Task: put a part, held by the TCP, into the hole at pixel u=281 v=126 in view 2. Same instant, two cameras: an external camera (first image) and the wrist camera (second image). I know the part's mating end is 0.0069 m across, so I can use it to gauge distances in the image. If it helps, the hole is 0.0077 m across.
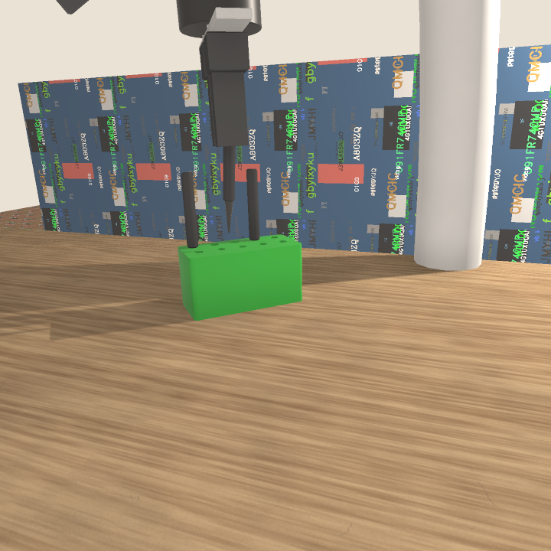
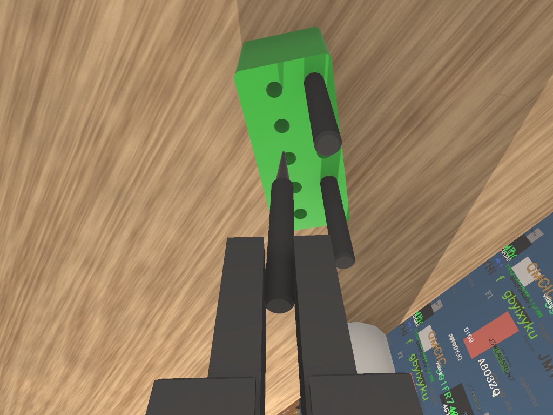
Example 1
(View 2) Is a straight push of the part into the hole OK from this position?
Not yet. Tilt the part's tail end 3 degrees toward the camera, pivoting on its tip. Shift the part 8 mm toward the camera. Then slide it straight in.
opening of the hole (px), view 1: (220,249)
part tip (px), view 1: (228,232)
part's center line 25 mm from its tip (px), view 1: (228,202)
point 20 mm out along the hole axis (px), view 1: (219,225)
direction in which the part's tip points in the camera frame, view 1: [-0.04, 0.95, 0.31]
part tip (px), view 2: (283,152)
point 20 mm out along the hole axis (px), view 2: (282,145)
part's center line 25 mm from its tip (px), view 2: (282,183)
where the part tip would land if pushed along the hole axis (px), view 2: (283,139)
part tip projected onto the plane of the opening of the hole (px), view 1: (229,248)
